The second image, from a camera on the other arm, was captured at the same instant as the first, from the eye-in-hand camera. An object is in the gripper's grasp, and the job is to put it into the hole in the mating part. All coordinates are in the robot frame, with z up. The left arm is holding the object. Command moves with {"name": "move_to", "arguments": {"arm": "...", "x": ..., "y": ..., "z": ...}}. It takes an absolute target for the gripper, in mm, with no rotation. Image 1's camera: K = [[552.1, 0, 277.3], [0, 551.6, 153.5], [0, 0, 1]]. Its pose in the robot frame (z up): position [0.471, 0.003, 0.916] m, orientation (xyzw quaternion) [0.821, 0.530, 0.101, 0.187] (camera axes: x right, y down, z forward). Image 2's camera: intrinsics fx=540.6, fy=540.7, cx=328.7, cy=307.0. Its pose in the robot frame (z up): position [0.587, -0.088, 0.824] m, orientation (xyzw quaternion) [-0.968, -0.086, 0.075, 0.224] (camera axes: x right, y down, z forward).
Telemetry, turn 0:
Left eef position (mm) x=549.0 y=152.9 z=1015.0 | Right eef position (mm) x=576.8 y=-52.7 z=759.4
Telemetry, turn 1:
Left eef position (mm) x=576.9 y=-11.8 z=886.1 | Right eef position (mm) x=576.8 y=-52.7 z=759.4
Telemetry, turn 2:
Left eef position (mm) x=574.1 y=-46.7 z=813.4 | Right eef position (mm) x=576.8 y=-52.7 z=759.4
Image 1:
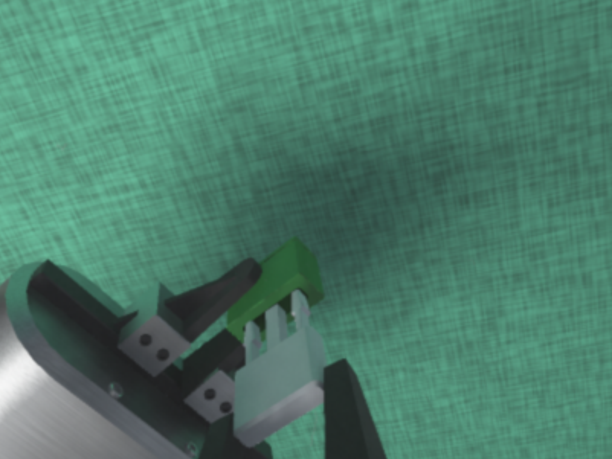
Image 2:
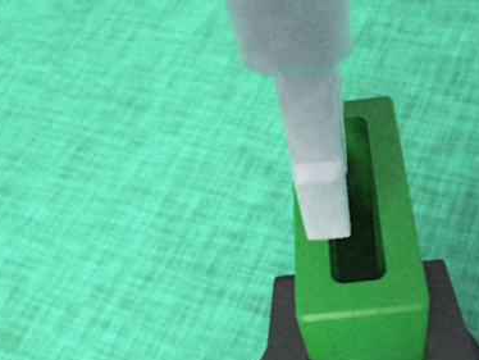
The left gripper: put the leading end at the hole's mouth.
{"name": "move_to", "arguments": {"arm": "left", "x": 576.7, "y": -48.1, "z": 810.9}}
